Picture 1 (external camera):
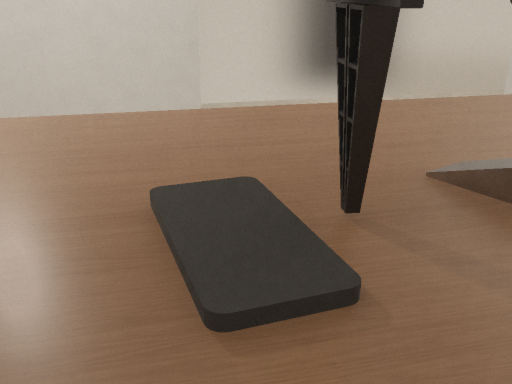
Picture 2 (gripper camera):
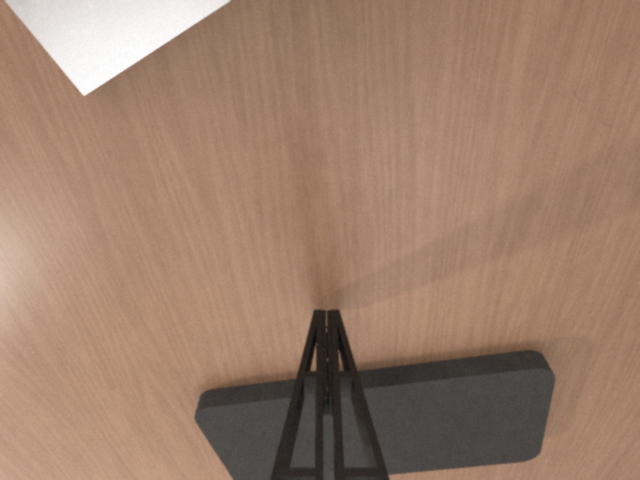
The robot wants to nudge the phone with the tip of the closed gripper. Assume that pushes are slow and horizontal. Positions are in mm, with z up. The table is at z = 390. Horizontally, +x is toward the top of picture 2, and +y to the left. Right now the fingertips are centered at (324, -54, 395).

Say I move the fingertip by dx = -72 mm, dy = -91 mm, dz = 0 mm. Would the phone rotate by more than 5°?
Yes.
